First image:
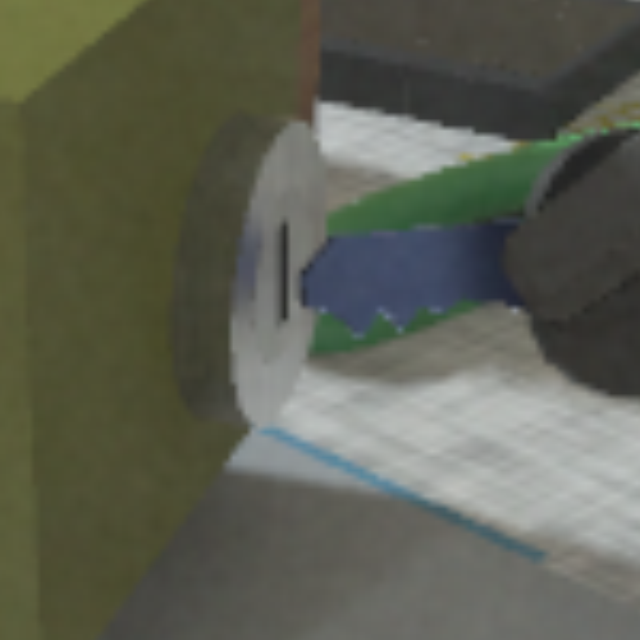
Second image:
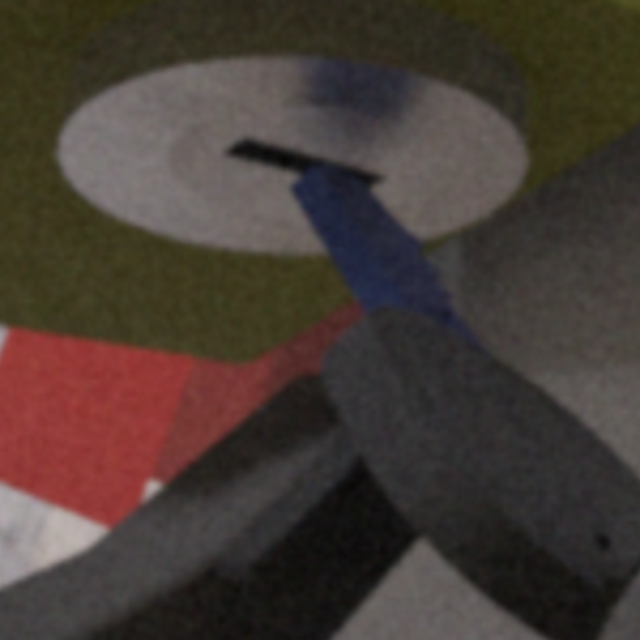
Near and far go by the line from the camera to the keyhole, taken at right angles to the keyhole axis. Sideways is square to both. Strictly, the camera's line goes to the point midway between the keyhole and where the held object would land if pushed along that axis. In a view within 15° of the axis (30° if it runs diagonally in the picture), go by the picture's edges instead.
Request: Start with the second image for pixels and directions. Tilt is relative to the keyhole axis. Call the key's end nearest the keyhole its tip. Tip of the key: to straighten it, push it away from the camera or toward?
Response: Toward
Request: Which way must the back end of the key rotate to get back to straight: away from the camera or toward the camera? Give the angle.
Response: Away from the camera, 30°
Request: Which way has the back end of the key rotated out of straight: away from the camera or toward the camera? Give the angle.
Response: Toward the camera, 30°
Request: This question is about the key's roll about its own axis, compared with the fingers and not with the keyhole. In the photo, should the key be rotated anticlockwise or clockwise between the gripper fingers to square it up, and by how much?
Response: It should be rotated 24° clockwise between the fingers.
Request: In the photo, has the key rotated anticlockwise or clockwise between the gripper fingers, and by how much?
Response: It has rotated 24° anticlockwise between the fingers.
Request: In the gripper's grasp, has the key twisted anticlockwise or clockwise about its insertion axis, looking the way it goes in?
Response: Anticlockwise
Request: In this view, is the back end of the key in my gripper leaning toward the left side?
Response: No
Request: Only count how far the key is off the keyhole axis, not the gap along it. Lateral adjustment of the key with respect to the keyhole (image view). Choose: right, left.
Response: Left
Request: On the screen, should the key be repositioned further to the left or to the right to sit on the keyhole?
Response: It should be repositioned further to the left.
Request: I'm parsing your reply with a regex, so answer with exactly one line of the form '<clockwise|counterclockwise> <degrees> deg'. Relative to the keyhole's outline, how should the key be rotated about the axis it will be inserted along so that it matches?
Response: counterclockwise 19 deg
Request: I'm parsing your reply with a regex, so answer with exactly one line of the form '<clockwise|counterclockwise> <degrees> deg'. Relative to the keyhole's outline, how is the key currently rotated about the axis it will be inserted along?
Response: clockwise 19 deg
